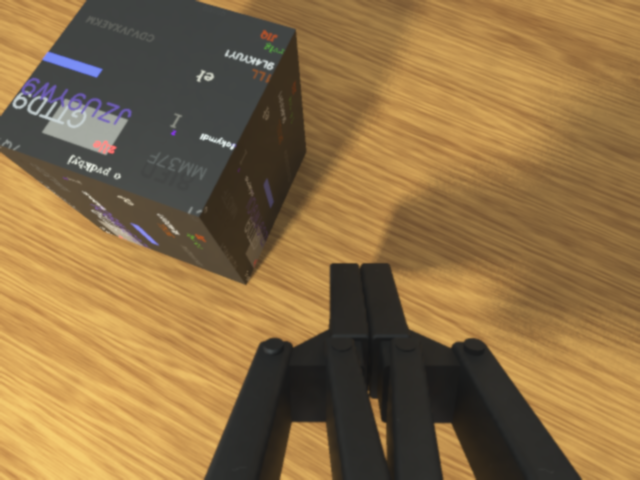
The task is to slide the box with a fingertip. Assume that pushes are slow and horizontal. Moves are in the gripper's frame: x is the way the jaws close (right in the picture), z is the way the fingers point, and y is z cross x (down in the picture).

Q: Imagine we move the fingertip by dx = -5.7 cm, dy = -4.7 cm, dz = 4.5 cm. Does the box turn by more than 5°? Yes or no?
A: Yes
